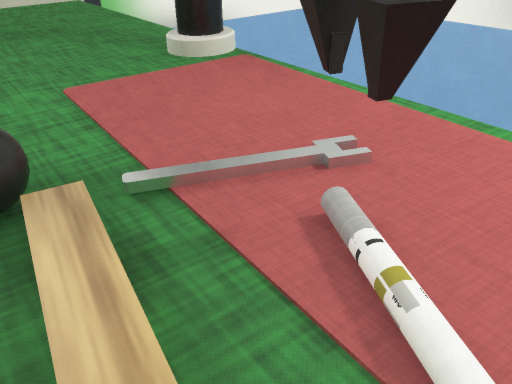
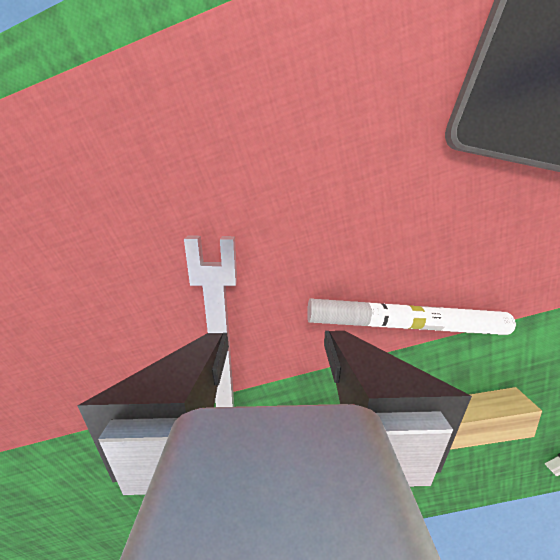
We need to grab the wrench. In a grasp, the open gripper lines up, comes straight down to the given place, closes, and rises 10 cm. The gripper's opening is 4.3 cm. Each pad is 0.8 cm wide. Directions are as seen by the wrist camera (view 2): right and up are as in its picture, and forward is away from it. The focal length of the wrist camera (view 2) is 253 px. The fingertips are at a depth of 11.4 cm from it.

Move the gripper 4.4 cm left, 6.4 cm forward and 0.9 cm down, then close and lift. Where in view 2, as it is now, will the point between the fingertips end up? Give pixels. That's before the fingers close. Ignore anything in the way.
[214, 330]

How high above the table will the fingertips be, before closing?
0.8 cm

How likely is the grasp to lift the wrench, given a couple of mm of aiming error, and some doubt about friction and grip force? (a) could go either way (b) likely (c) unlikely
a

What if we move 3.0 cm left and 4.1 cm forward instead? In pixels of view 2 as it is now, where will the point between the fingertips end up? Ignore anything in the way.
[227, 322]
